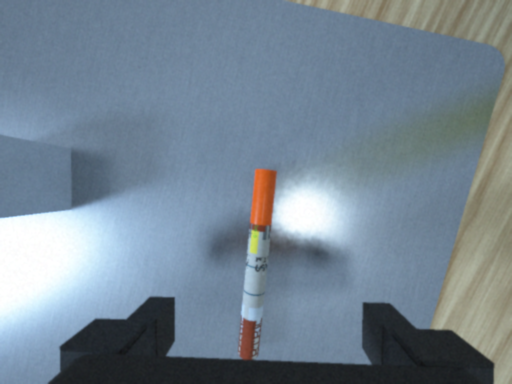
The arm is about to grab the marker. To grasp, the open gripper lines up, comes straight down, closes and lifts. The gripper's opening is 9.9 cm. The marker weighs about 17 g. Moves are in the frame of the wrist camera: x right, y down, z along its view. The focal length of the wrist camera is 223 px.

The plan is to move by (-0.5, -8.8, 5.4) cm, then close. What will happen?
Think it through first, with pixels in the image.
Open fingertips: (193, 167) and (321, 167)
Their height above the table: 0.3 cm
Way in: clear.
The fingers overlap it by 1.3 cm from their tips.
Width at the pads: 1.5 cm
Once gripped, the pads press on it head-on.
Weight: about 17 g
Center of mass: (257, 261), 6.6 cm horizontally from the middle of where it's gripped
The pads can hold that.
Answer: It's held firmly, and lifts cleanly.

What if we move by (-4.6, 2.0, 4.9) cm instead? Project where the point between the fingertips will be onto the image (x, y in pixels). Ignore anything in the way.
(202, 310)
